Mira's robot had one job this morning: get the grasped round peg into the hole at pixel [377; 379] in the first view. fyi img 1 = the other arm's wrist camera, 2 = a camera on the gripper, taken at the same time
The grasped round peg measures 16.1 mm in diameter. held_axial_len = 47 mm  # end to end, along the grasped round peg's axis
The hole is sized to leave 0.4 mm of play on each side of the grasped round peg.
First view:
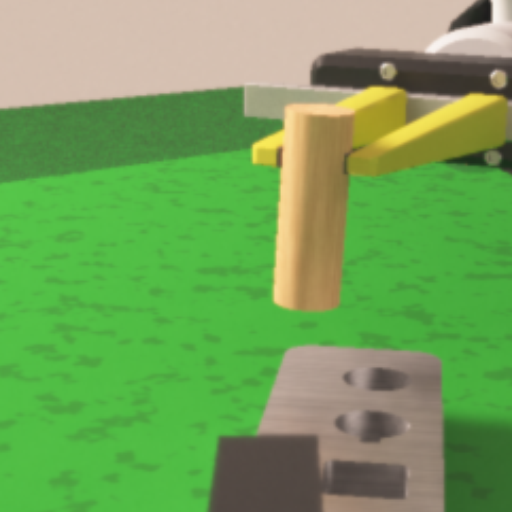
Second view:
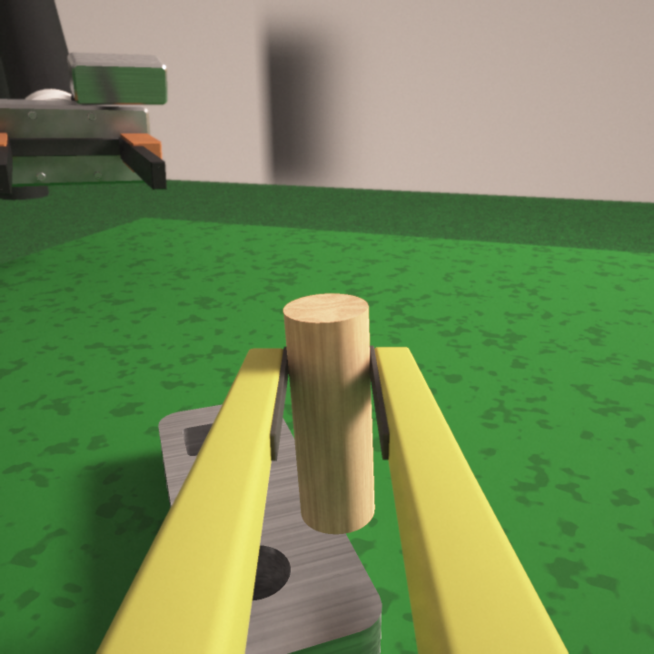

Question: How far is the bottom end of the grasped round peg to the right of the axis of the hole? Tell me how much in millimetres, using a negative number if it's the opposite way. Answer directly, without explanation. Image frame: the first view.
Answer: -18.0
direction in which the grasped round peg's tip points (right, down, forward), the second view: [0.05, 0.93, 0.36]
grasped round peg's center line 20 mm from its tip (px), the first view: (312, 221)
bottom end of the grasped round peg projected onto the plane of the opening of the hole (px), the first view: (304, 366)
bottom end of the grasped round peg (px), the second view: (337, 509)
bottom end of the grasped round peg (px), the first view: (306, 301)
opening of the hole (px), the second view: (253, 571)
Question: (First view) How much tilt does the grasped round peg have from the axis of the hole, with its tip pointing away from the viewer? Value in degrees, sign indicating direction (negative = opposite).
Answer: 1.3
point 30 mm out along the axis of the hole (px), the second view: (245, 460)
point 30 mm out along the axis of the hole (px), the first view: (383, 258)
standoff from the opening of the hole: 17.0 mm
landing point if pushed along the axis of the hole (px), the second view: (337, 569)
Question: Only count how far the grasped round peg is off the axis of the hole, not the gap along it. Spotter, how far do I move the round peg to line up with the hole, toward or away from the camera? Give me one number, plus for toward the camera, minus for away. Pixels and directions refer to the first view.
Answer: +6.9 mm
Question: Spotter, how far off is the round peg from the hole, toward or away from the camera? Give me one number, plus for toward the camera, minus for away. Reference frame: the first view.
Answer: -6.9 mm
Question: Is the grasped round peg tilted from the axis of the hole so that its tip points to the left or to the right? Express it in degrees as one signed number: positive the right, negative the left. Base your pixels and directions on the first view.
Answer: -2.3
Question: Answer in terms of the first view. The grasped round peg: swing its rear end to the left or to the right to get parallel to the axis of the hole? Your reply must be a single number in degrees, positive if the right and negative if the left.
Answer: -2.3
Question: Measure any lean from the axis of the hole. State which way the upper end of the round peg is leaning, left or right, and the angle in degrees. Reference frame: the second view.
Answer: Left, 2.6 degrees
